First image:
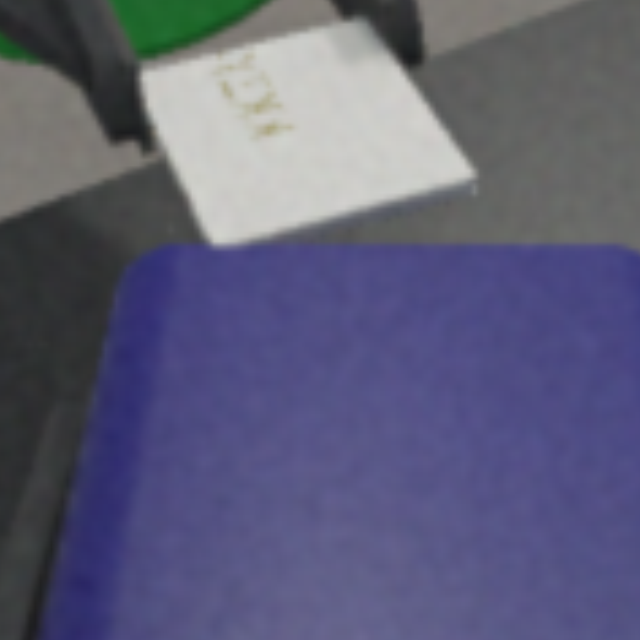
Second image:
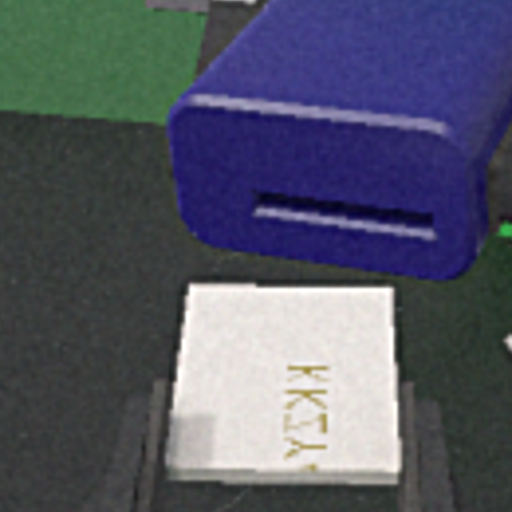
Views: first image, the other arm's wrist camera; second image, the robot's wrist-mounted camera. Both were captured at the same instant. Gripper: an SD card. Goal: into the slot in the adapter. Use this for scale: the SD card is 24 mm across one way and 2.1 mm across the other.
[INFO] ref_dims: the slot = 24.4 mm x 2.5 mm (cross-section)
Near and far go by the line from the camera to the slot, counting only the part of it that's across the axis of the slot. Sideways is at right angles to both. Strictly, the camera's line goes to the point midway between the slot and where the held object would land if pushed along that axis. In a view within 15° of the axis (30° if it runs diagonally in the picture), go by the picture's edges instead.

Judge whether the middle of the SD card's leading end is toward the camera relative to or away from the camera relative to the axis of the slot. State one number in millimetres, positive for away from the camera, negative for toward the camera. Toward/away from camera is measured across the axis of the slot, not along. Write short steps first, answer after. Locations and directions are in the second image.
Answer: The second image: leading end at (290, 293), slot at (342, 213)
The first image: leading end at (348, 221), slot at (353, 389)
Let g be the gap along the axis, d the offset away from the second image's camera, and s the offset to the right in the second image
s ≈ 0.1 mm
In the second image it looks 11.3 mm out along the axis: 0.61 g + 0.79 d = 11.3
In the first image it looks 14.6 mm out along the axis: 0.64 g - 0.63 d - 0.45 s = 14.6
Solving: g = 21.0 mm, d = -1.9 mm
Final answer: -1.9
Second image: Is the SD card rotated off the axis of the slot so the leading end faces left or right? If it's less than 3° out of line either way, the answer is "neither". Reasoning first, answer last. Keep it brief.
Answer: Leading end at (290, 293)
30 mm back along its center line: (282, 462)
If it were straight, that would be at (184, 451)
The difference has a component of 87.5 px right
At about 9.63 px/mm, that's 87.5 / 9.63 = 9.1 mm
Its rear end leans asin(9.1 / 30) = 18° that way, so its leading end points left
Final answer: Left
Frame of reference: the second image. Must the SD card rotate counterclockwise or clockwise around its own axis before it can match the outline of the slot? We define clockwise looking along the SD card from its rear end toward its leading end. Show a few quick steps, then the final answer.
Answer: Across its leading end, its midline runs from (190, 291) to (390, 294)
Matched to the slot, that would run from (190, 298) to (390, 287)
So it's rolled about 5° clockwise
Final answer: Counterclockwise
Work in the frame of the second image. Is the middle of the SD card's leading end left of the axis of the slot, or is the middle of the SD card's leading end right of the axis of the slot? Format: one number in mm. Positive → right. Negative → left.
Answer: 0.1
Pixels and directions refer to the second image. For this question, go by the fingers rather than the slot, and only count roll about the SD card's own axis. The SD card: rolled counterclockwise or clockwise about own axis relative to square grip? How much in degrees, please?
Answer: 0°
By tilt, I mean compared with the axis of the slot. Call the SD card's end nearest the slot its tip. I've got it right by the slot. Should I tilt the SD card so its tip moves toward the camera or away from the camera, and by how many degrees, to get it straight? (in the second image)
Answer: Tip toward the camera, 10°
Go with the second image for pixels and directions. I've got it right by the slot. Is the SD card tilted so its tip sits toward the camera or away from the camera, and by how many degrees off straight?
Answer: Tip away from the camera, 10°
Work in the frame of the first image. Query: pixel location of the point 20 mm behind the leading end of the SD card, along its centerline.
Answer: (284, 111)
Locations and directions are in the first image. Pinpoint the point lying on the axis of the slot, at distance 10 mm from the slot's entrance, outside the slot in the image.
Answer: (357, 312)
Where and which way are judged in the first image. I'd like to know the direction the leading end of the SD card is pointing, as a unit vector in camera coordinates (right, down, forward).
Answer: [0.34, 0.52, -0.78]
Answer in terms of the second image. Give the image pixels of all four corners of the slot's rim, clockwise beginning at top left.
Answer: (255, 194), (430, 217), (431, 234), (257, 210)
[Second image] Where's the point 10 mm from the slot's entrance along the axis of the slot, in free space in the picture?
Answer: (315, 254)
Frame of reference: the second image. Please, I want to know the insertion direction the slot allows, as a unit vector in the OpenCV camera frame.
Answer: [0.37, -0.54, 0.76]
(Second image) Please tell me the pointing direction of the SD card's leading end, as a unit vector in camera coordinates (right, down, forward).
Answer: [0.02, -0.57, 0.82]
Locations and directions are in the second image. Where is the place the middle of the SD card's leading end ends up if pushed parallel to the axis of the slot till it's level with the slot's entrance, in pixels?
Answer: (349, 204)
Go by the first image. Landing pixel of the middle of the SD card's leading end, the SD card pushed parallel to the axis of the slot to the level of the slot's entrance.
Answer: (338, 372)
